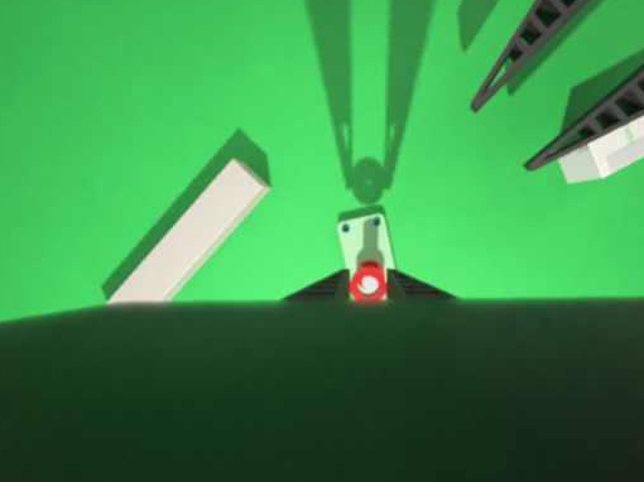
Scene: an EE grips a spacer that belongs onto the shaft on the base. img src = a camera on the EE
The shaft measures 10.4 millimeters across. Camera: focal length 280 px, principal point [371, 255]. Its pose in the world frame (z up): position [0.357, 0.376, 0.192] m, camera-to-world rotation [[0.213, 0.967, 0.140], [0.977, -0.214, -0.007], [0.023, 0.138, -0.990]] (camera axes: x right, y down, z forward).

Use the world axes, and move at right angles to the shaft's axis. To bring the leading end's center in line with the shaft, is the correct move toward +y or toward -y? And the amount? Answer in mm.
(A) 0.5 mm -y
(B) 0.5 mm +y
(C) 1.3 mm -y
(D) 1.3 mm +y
D

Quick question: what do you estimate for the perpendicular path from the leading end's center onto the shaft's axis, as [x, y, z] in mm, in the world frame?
[2.5, 1.3, 0.0]

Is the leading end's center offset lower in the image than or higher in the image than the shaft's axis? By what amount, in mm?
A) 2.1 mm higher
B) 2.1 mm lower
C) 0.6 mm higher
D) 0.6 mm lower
A

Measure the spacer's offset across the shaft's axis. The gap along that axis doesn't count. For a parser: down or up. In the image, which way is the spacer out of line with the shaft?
up

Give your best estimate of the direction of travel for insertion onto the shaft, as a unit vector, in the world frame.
[0.00, 0.00, -1.00]

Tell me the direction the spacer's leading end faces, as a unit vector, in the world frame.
[0.00, 0.00, -1.00]

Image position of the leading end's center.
[368, 283]

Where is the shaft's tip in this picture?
[370, 282]

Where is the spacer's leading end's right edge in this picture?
[385, 283]

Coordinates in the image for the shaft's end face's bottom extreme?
[370, 291]

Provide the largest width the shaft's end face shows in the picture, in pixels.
18 px

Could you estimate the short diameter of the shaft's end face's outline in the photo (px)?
17 px

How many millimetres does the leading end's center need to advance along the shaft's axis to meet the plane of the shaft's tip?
Can't tell exactly when looking along the axis: probably 0 to 16 mm. A look from the side would help.

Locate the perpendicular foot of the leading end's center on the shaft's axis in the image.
[371, 287]

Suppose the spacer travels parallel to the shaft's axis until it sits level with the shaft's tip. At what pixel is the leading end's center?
[367, 279]

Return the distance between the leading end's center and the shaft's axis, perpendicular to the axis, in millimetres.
2.8 mm
